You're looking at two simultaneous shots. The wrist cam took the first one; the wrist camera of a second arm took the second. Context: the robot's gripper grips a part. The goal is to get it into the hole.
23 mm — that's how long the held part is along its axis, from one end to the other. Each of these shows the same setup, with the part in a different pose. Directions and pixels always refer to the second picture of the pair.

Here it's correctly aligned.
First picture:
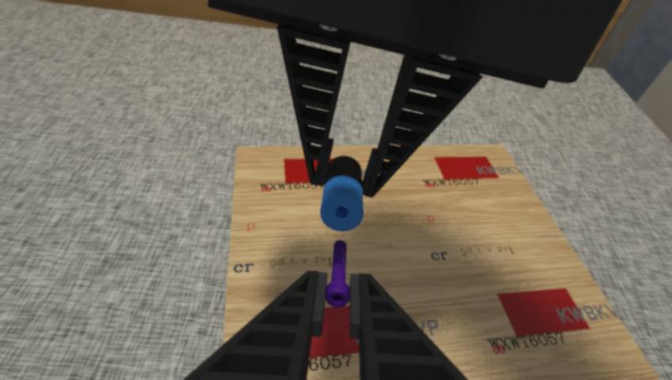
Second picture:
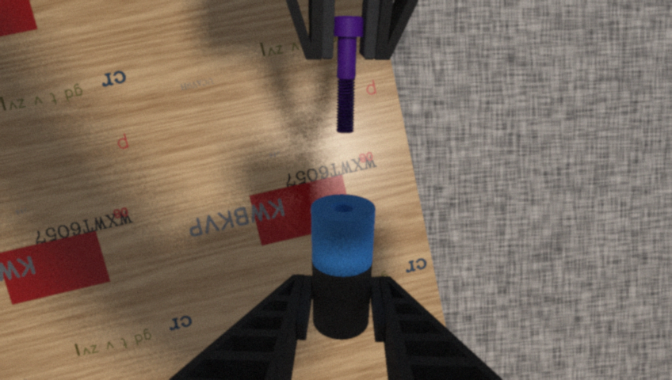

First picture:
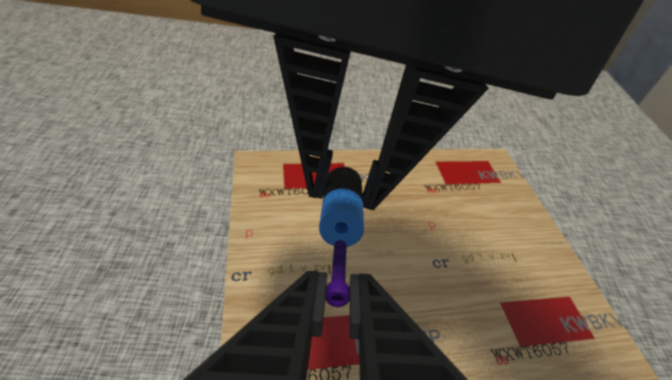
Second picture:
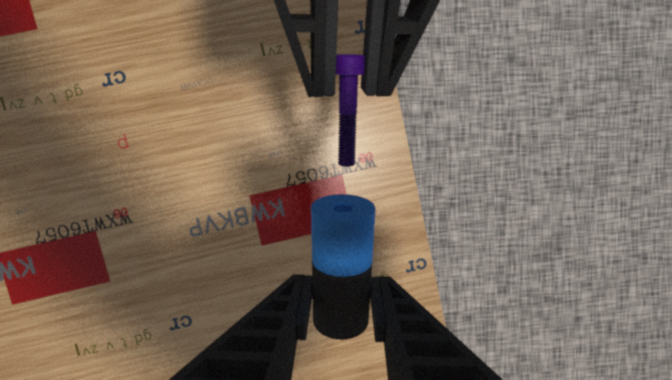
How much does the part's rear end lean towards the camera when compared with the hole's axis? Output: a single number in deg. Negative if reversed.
0

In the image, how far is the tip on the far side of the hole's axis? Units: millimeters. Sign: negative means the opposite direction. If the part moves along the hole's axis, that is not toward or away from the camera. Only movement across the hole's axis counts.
-1.8

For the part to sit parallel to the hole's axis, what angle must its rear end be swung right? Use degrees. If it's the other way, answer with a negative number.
0
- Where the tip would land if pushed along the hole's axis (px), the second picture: (345, 209)
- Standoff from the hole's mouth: 11.2 mm

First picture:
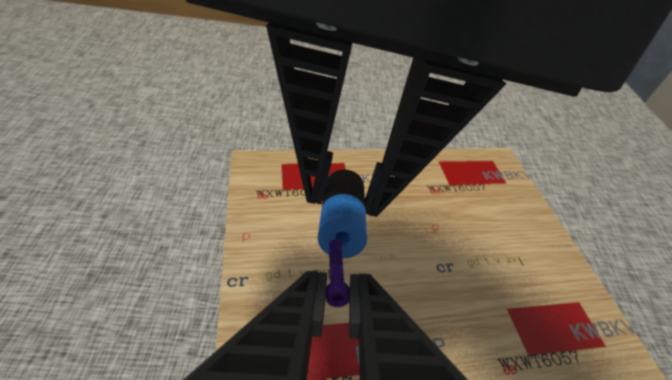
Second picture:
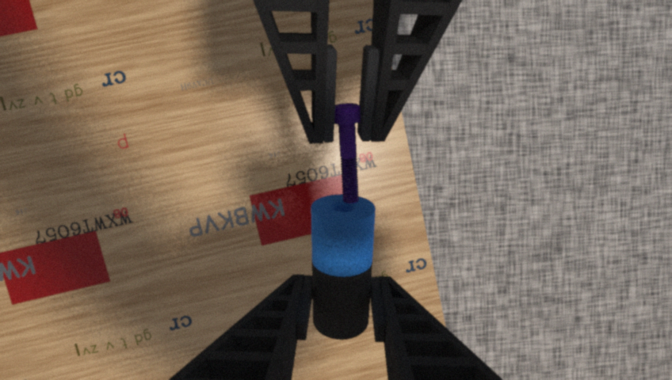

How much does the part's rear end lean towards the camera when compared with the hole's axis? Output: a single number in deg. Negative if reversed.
1

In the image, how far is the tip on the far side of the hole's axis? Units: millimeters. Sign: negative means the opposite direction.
1.9

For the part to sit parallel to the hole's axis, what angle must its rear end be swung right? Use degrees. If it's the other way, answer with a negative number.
4
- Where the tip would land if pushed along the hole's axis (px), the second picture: (350, 203)
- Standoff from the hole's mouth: 0.8 mm

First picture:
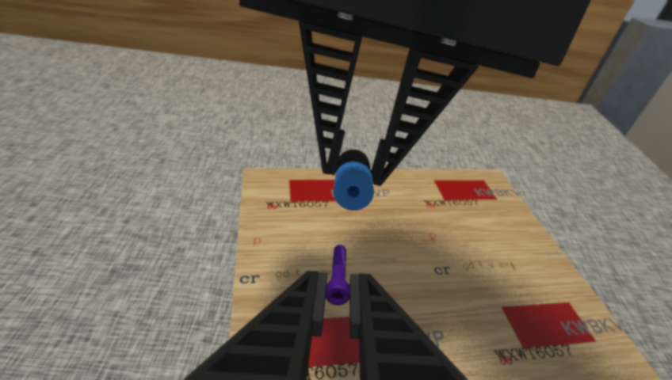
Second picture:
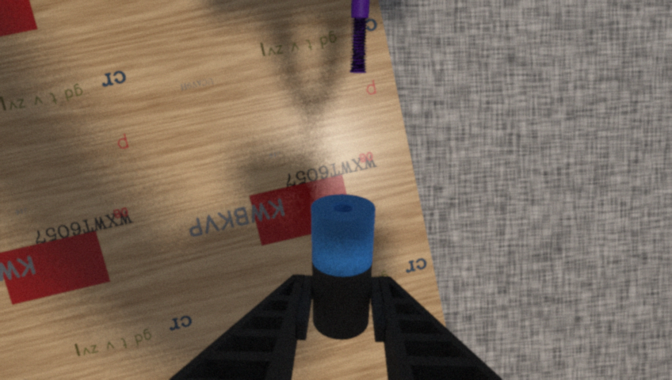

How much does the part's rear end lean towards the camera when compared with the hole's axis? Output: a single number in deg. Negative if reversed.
0

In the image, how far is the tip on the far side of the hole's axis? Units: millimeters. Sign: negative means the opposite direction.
8.1

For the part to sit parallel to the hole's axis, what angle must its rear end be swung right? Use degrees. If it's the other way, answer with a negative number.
0
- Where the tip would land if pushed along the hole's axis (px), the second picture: (353, 193)
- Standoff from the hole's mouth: 29.9 mm

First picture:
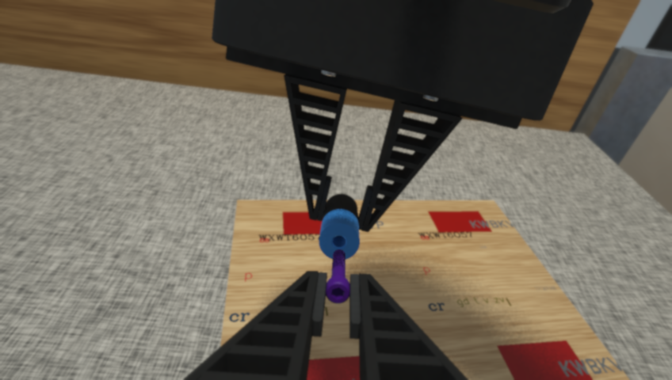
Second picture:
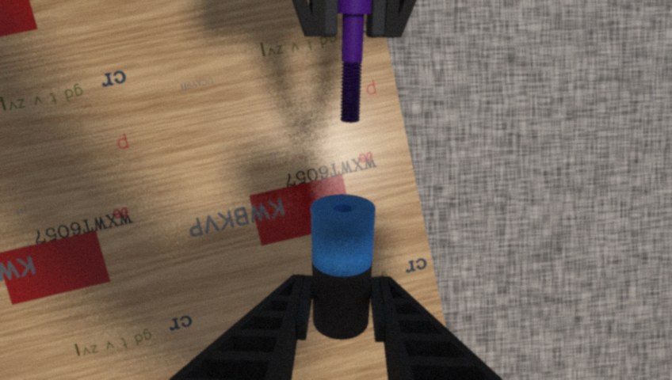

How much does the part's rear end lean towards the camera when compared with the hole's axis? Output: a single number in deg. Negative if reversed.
3

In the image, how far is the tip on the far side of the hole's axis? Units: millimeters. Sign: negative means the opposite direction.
-6.3

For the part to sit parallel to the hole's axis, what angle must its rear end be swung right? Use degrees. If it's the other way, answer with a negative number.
0
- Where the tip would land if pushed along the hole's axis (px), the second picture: (347, 218)
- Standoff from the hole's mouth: 21.9 mm

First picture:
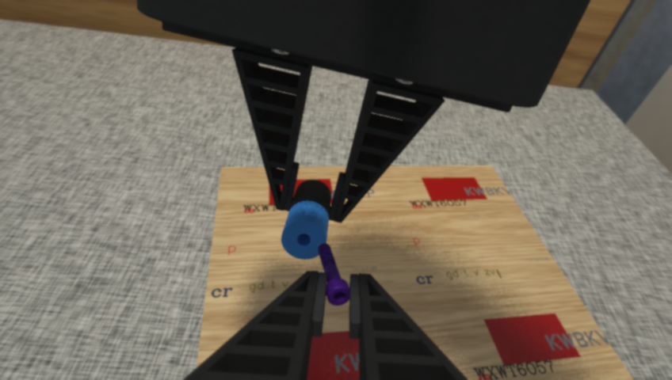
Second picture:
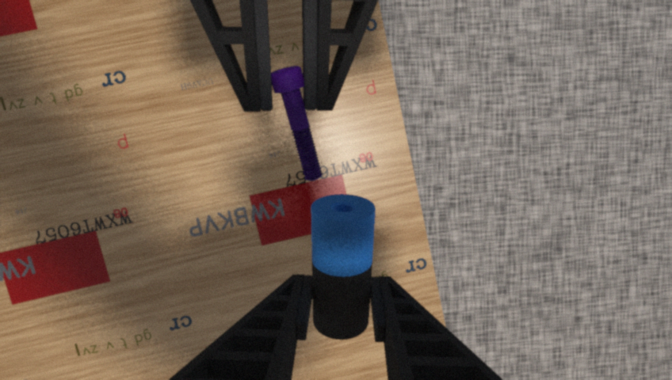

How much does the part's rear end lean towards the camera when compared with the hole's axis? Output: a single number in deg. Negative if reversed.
4

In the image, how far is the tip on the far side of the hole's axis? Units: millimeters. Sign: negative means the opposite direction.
-4.8

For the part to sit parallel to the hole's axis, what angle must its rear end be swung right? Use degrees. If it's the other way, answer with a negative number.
13
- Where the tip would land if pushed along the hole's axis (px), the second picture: (314, 215)
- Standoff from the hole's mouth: 9.3 mm
